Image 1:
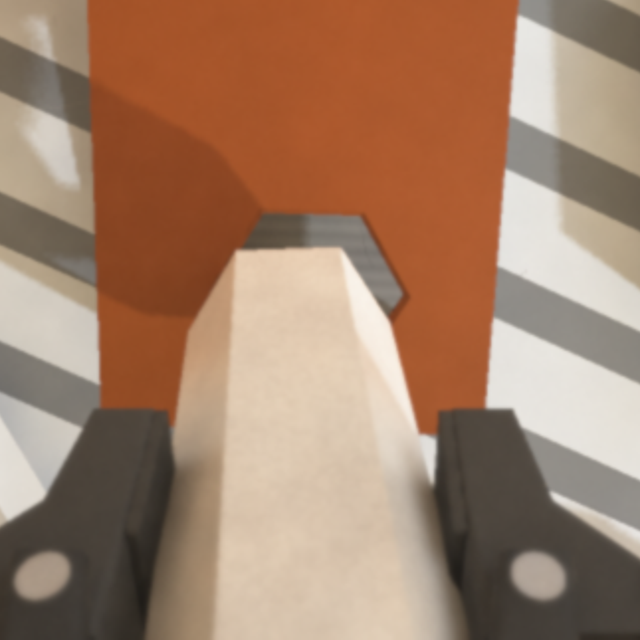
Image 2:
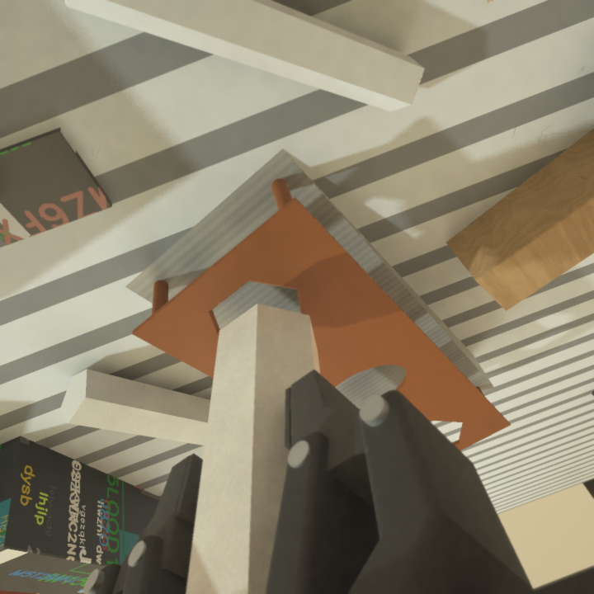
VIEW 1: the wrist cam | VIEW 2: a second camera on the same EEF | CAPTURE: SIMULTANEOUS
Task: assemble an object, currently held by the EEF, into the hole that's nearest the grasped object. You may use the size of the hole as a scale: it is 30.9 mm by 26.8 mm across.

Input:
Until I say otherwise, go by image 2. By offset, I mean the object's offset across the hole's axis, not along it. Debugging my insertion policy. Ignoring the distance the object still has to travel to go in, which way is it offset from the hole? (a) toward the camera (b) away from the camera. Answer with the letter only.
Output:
a
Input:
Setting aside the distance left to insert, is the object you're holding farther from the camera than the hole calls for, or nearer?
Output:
Nearer
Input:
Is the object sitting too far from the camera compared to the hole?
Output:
No
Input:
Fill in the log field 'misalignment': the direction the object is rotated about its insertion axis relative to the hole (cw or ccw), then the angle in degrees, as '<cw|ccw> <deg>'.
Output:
ccw 2.1
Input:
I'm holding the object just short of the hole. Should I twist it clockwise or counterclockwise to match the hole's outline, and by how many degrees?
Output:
Clockwise, 2.1 degrees.
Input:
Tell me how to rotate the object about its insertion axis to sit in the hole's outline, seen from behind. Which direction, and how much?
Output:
Clockwise, 2.1 degrees
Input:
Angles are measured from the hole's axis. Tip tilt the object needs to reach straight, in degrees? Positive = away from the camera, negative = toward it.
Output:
-2.6°
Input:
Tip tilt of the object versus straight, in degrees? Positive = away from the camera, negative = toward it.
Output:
+2.6°
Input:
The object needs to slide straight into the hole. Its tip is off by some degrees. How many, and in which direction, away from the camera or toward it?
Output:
2.6 degrees, away from the camera.
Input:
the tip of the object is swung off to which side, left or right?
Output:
right
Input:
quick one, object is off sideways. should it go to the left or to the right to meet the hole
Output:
to the left
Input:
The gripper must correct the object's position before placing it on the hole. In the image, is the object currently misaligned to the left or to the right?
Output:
To the right
